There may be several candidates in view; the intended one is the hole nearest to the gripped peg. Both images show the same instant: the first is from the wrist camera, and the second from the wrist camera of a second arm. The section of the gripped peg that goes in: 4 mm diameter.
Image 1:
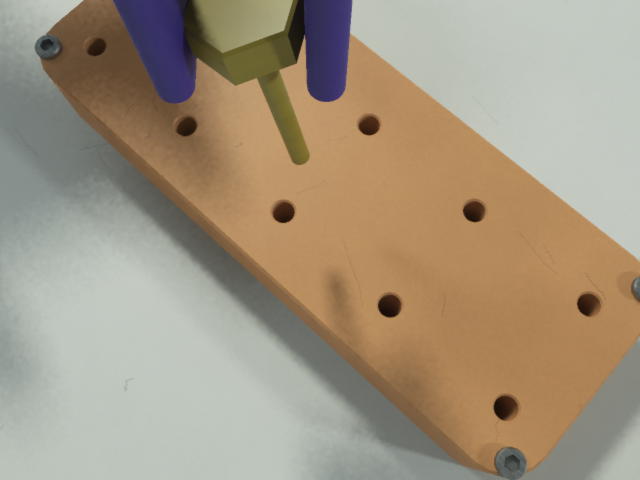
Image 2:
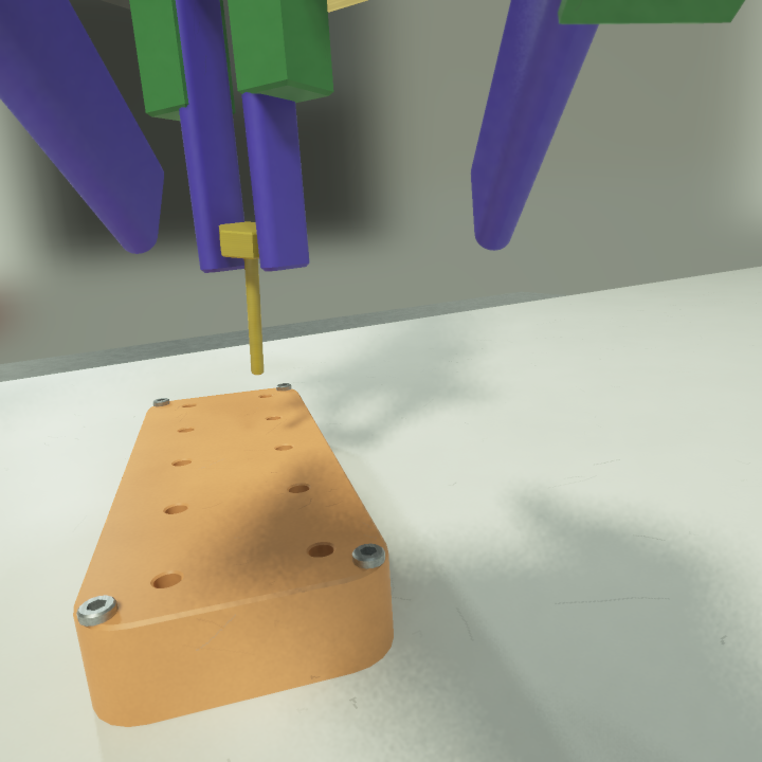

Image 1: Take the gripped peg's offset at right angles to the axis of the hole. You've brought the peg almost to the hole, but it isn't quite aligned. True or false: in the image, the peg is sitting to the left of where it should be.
False

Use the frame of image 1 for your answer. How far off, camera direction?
2.7 mm too far from the camera.

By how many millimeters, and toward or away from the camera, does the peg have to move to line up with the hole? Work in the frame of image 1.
2.7 mm toward the camera.

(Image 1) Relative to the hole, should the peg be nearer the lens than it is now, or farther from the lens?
Nearer

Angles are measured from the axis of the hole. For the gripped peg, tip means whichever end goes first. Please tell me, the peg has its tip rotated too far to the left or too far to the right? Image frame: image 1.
Too far to the right.

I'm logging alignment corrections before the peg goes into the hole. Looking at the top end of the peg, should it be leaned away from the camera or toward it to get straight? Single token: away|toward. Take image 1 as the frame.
toward

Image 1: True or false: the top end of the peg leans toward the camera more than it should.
False

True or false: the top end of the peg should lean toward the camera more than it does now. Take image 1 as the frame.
True
